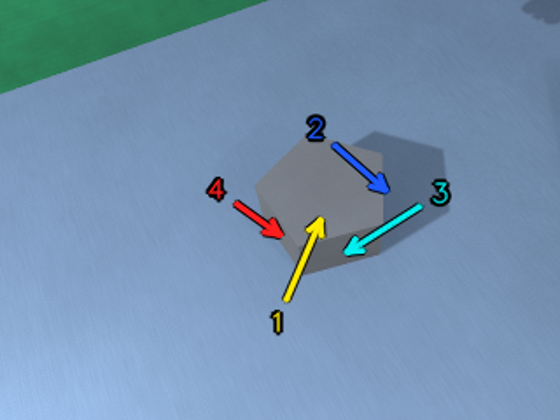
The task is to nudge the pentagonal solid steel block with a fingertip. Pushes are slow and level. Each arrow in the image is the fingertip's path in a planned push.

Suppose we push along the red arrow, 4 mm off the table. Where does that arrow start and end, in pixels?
From [236, 203] to [279, 234]

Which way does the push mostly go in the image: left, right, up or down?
right

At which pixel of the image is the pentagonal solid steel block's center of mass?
[326, 203]

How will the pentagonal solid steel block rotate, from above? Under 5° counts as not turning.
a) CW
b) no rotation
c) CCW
c
